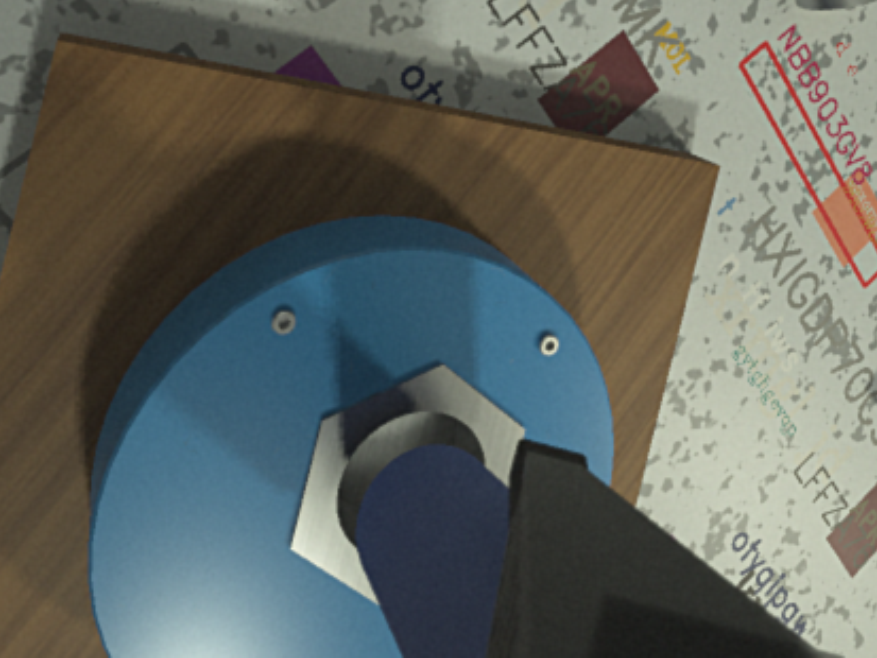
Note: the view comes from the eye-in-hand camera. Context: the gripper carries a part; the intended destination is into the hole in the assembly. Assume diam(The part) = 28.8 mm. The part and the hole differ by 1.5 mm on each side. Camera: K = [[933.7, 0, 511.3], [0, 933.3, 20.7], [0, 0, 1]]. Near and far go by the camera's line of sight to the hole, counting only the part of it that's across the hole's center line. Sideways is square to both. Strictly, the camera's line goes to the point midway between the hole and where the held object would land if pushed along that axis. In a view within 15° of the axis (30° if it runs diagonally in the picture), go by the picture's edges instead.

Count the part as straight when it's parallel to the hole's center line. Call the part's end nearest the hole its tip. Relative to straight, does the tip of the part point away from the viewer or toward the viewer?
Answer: away

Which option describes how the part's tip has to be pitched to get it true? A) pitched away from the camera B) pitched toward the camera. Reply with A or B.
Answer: B
